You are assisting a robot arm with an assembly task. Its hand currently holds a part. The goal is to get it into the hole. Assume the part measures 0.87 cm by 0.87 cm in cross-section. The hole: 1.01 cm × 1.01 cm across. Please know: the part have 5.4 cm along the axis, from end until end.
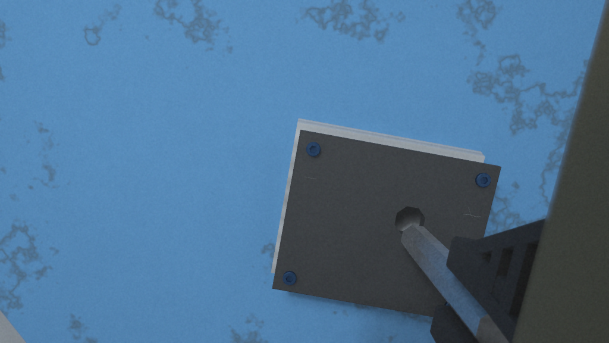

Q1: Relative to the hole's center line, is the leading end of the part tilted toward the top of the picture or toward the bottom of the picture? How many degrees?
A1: 1 deg up
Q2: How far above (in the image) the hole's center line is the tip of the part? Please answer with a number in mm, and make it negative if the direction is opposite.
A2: -3
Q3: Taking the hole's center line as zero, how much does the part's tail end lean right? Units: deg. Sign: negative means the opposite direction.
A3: 2
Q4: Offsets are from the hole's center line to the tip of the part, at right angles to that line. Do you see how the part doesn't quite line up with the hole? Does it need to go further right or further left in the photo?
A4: It needs to go further right.
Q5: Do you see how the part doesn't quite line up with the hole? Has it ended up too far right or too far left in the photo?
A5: It's ended up too far left.
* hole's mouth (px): [409, 221]
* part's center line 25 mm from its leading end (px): [443, 269]
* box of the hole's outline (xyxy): [394, 206, 424, 235]
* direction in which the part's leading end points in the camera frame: [-0.03, -0.16, 0.99]
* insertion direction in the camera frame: [0.01, -0.14, 0.99]
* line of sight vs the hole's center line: 21 deg
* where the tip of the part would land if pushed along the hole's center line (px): [407, 229]
